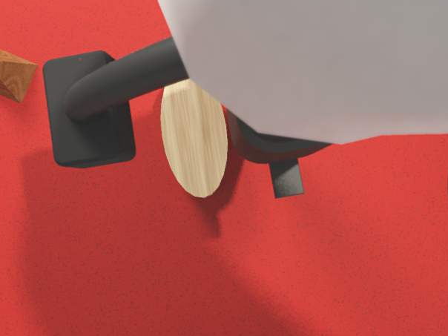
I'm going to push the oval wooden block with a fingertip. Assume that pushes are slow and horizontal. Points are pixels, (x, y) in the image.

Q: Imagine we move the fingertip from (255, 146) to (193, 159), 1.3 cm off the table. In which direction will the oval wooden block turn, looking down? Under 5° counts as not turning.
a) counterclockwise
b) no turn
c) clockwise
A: c

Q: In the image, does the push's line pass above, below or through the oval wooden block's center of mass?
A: Below it

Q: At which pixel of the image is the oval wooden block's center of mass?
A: (195, 134)

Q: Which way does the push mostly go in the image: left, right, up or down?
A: left
